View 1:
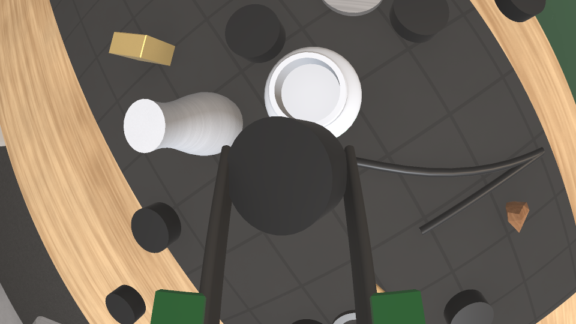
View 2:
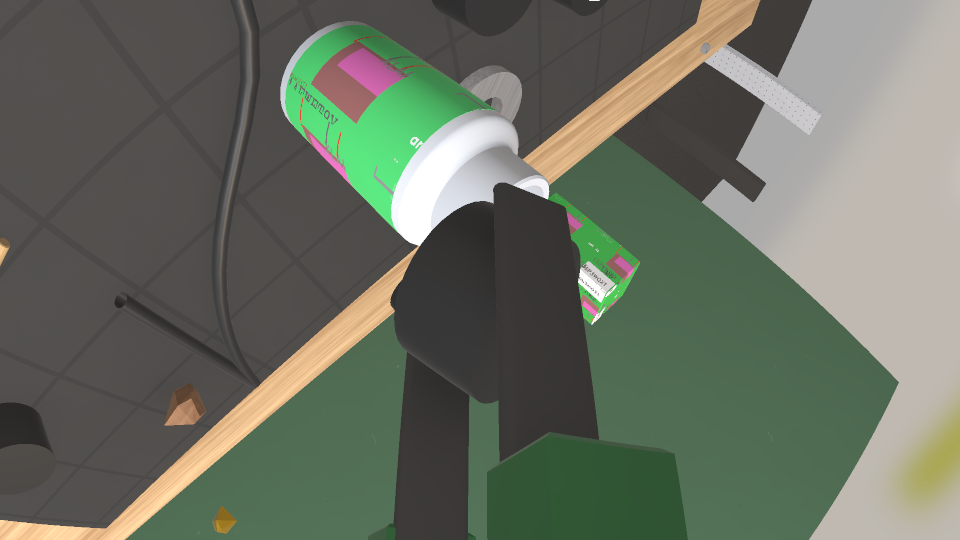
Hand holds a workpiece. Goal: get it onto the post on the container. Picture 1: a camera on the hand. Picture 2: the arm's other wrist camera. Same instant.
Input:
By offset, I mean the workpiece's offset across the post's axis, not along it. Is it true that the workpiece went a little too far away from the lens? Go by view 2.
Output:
No
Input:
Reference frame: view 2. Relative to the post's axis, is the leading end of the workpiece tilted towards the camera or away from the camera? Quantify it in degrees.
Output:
away, 7°
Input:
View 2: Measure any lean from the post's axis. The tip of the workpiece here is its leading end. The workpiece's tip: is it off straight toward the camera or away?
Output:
Away, by 7°.
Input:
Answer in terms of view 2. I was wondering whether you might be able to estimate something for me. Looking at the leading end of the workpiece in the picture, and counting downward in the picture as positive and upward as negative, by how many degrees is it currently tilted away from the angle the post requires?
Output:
+13°
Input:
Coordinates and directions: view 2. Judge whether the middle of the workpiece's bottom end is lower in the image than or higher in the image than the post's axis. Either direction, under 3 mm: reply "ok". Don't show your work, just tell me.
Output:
lower
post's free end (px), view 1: (306, 89)
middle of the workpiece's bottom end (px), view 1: (299, 171)
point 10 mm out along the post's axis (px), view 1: (303, 87)
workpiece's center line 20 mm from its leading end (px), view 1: (274, 176)
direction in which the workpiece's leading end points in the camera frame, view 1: [0.42, -0.06, 0.90]
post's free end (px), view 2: (510, 225)
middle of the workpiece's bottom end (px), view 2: (455, 280)
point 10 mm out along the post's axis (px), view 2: (536, 248)
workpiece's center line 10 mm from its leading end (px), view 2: (491, 301)
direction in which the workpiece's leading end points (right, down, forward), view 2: [-0.77, -0.43, 0.47]
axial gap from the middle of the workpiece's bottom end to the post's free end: 9 mm
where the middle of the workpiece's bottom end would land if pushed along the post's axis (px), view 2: (428, 253)
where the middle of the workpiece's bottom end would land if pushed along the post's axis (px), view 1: (303, 167)
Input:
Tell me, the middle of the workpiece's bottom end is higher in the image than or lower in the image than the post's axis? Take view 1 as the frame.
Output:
lower
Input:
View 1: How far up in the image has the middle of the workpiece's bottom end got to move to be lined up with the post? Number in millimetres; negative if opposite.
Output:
31
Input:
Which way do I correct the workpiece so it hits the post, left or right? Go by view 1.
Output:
right
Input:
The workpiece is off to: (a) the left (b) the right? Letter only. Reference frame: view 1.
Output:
a
